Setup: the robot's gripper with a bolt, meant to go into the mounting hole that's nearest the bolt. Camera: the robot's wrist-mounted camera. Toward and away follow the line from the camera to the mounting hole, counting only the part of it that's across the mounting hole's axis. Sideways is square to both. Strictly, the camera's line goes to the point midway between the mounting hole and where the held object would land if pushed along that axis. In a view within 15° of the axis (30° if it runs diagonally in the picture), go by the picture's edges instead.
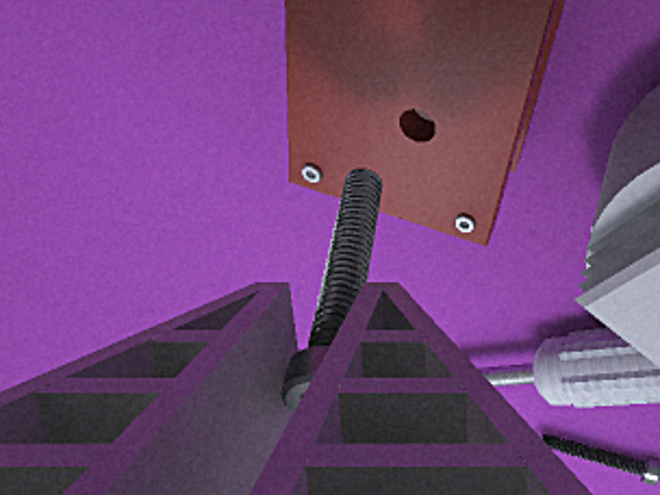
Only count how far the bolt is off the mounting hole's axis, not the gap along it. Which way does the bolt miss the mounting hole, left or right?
left
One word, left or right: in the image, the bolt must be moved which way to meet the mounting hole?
right
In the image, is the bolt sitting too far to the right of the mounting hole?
No
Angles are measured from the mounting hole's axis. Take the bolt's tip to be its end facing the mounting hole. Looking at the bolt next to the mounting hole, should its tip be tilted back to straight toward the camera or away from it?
Its tip should be tilted back toward the camera.
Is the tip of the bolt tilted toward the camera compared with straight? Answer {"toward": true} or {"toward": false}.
{"toward": false}
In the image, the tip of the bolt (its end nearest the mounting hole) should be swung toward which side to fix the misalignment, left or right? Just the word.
right
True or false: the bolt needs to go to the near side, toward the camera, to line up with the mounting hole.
False
